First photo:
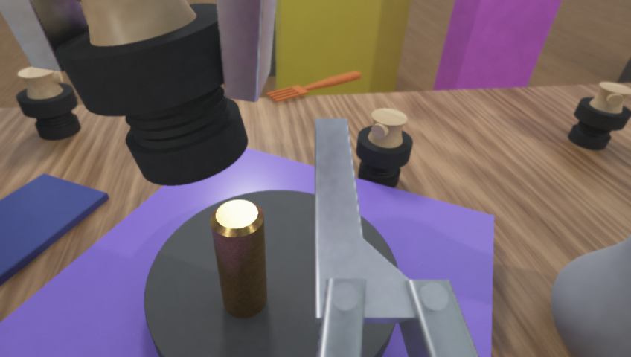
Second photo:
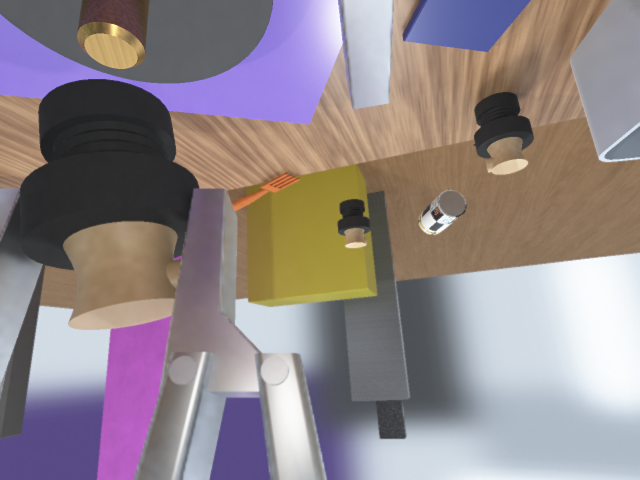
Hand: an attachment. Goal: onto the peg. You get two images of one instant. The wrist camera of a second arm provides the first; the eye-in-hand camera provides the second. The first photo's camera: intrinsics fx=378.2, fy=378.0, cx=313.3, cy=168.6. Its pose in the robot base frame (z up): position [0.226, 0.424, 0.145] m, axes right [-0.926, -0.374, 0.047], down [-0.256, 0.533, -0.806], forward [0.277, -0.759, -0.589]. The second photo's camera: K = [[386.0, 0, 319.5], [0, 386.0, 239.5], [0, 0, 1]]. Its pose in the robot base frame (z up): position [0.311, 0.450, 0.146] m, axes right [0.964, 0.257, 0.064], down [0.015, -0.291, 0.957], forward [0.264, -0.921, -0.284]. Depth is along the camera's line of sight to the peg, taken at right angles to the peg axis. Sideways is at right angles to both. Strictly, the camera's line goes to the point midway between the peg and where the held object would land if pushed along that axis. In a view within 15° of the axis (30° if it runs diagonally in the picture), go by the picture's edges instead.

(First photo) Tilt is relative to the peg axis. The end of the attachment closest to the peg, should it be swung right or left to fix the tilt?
It should be swung left.
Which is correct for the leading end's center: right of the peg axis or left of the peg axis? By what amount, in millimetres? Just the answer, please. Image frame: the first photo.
10 mm left
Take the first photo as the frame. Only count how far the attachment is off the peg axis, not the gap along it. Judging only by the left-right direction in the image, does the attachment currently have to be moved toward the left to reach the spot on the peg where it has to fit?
No
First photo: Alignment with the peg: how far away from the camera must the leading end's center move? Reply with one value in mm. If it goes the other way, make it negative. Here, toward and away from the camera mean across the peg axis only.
5
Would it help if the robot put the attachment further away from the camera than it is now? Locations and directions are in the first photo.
Yes
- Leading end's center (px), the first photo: (195, 152)
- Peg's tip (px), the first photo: (236, 213)
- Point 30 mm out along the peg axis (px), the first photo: (229, 137)
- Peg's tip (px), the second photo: (111, 52)
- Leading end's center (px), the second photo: (109, 120)
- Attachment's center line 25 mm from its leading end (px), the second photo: (120, 209)
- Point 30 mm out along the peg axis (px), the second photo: (101, 142)
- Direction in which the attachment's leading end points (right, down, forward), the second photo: [-0.26, -0.92, 0.30]
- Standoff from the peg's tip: 29 mm
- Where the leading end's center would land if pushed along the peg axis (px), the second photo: (119, 26)
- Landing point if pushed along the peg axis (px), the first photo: (208, 229)
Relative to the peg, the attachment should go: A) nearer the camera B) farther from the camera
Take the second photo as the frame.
B
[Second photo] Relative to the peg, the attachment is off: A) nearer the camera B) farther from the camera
A
